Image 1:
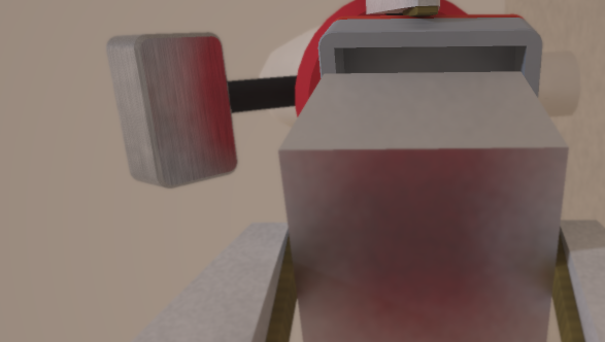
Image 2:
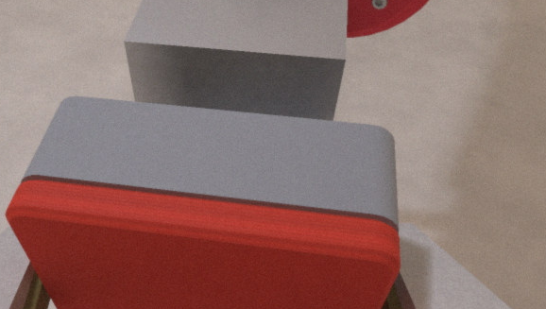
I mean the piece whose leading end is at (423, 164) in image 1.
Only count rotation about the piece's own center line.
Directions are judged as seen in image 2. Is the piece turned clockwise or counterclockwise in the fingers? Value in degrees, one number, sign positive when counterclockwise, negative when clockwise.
0

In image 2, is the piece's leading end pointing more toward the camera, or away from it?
Toward
